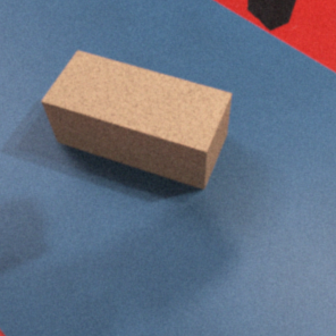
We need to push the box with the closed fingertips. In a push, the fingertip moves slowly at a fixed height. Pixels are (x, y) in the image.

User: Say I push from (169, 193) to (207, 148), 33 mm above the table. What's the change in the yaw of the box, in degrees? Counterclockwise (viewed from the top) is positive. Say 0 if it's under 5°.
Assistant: 20
